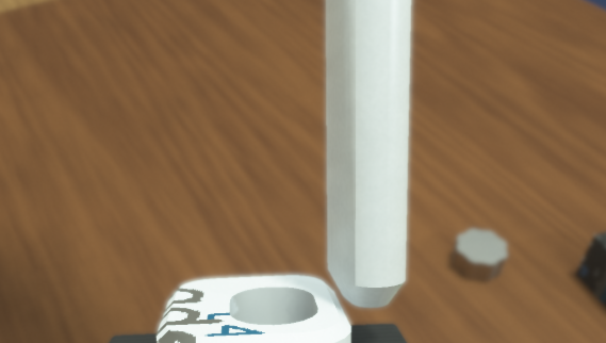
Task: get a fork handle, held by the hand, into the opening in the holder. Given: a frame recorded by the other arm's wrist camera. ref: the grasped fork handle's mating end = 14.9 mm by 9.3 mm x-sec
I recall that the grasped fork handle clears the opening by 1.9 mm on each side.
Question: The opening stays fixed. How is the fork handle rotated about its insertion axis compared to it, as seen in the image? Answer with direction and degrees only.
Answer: counterclockwise 12 degrees
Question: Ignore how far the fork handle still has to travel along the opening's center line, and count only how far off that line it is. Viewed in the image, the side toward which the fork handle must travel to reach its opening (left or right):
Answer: Left
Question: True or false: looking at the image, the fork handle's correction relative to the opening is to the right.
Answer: False
